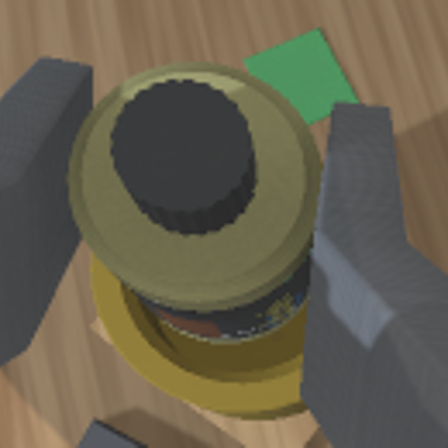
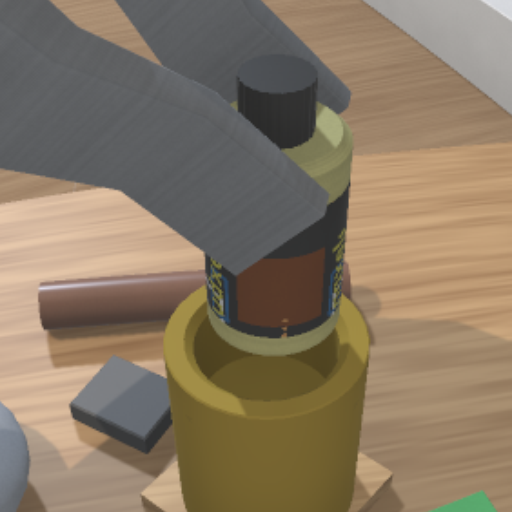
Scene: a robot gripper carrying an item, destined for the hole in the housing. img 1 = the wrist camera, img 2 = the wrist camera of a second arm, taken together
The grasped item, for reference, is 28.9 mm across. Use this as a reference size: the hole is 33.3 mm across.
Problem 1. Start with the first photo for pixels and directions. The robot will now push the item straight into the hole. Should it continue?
Yes. It's lined up and straight, so slide it straight in.
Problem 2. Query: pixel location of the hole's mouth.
[237, 269]
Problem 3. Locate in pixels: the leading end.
[225, 253]
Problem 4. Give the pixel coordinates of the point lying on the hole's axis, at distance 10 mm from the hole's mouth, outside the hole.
[232, 259]
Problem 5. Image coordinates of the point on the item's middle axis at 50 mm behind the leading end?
[191, 172]
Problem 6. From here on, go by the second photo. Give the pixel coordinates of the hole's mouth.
[266, 338]
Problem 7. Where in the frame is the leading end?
[273, 314]
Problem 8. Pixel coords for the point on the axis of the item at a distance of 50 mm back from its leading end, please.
[276, 124]
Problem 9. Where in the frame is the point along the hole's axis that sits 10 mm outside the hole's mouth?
[266, 306]
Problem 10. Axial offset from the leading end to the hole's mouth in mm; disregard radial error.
6.3 mm
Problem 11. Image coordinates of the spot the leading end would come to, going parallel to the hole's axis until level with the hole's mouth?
[273, 333]
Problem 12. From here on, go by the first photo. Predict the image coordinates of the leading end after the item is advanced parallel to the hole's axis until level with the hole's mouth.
[228, 260]
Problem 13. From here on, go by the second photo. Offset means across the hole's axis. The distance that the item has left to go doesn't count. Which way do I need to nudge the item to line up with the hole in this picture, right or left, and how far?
Left, 1.6 mm
